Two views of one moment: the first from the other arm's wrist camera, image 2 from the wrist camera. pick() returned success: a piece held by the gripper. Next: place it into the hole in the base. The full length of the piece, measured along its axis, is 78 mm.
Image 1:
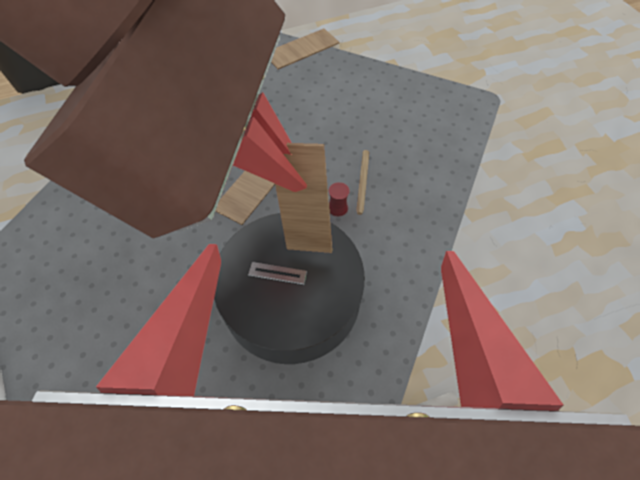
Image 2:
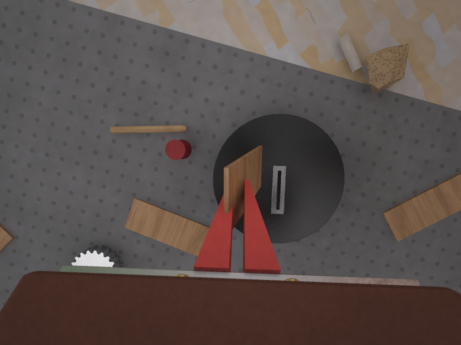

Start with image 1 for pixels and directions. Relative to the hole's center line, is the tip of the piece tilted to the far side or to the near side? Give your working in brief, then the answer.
If it were straight, the piece would be seen about 29° from end-on
It's seen about 45° from end-on
Its rear end leans 45 - 29 = 16° to the far side, so its tip points to the near side
Answer: Near side
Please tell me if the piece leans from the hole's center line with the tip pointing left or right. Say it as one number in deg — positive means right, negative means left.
+2
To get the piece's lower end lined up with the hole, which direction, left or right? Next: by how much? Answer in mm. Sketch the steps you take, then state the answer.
Tip at (309, 250), hole at (277, 272)
Gap along the axis ≈ 8.8 mm
Pushed straight in, it lands at (309, 256)
Its miss has a component of 33.9 px right
Scale that way ≈ 1.52 px/mm
Offset = 33.9 / 1.52 = 22.3 mm
Answer: 22.3 mm left
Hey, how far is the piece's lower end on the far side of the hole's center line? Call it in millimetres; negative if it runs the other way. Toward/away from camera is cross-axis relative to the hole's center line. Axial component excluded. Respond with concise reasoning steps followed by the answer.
Image 1: tip at (309, 250), hole at (277, 272)
Image 2: tip at (260, 166), hole at (278, 190)
Let g be the gap along the axis, d the offset away from image 1's camera, and s the offset to the right in image 1
s ≈ 22.3 mm
In image 1 it looks 10.1 mm out along the axis: 0.44 g + 0.89 d - 0.08 s = 10.1
In image 2 it looks 1.1 mm across the axis (right is positive): -0.91 d + 0.42 s = 1.1
Solving: g = 8.6 mm, d = 9.1 mm
Answer: +9.1
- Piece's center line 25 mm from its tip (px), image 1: (305, 221)
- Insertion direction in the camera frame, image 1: [0.00, 0.50, 0.86]
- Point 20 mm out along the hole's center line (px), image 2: (283, 195)
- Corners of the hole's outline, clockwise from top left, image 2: (277, 170), (281, 170), (279, 209), (276, 209)
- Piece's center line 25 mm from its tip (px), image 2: (252, 174)
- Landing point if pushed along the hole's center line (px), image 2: (259, 165)
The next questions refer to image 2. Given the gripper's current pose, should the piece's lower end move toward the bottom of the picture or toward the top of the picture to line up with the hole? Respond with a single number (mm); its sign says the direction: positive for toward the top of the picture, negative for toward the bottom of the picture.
-18.8
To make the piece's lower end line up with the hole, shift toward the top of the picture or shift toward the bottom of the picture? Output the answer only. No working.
Down
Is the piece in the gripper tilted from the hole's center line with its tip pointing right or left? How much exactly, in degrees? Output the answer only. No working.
15° right
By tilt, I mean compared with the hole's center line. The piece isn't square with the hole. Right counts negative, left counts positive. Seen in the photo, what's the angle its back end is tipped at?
15°
